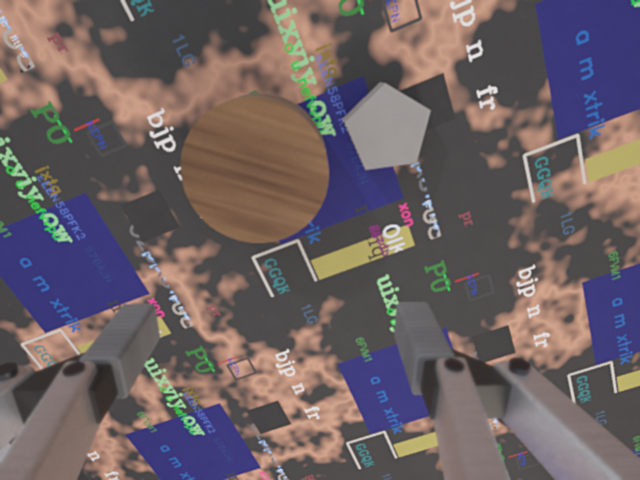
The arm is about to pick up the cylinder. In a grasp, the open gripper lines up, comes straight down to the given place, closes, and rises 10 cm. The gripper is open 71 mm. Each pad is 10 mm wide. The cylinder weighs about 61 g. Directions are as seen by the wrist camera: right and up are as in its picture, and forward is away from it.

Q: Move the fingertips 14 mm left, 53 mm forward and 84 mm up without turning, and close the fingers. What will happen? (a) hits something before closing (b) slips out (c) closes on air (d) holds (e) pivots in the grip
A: b
